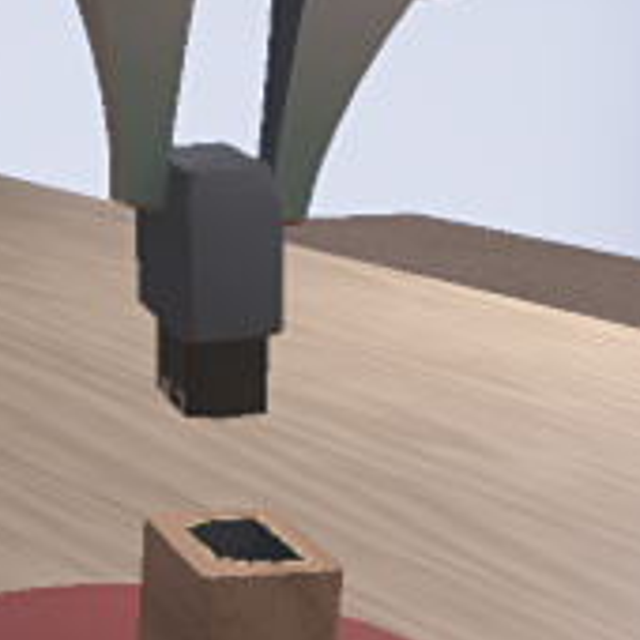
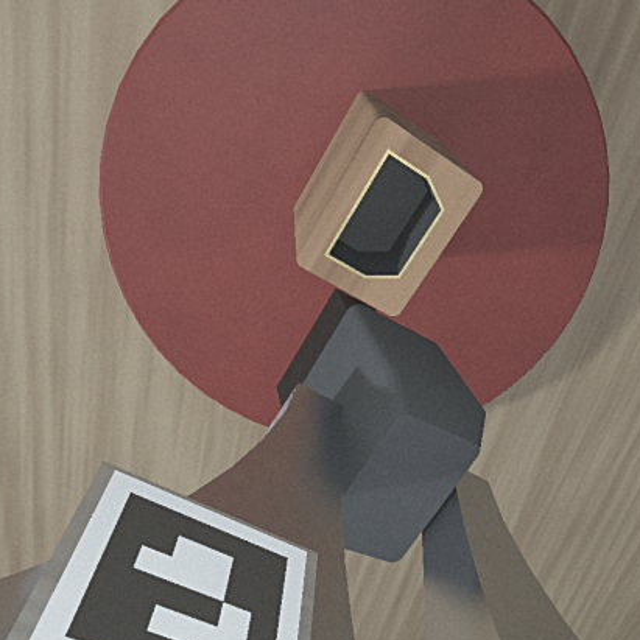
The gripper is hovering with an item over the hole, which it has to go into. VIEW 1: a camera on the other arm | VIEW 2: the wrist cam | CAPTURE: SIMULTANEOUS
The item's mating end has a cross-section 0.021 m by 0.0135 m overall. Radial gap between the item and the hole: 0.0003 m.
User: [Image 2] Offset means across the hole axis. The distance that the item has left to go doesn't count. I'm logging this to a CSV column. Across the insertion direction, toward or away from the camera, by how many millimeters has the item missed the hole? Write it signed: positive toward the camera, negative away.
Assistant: -14.0

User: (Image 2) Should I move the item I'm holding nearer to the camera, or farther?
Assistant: I should move it nearer.

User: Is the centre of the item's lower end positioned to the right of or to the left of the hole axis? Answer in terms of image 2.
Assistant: Left

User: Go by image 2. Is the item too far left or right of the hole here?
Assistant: left

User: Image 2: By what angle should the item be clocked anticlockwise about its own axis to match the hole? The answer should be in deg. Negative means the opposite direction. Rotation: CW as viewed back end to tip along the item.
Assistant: 0
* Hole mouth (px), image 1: (240, 540)
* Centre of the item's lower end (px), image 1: (208, 398)
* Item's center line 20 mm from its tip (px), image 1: (207, 284)
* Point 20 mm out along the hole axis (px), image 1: (250, 420)
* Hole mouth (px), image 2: (389, 224)
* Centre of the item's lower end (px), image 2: (337, 353)
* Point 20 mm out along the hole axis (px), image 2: (405, 261)
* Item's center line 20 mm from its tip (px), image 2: (362, 410)
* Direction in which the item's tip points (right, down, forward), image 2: [-0.28, -0.52, 0.81]
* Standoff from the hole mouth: 18.3 mm
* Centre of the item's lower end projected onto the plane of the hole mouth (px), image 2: (331, 311)
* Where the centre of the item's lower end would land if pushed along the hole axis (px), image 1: (201, 501)

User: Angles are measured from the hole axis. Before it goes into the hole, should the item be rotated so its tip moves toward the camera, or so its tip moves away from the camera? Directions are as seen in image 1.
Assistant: It should be rotated so its tip moves toward the camera.
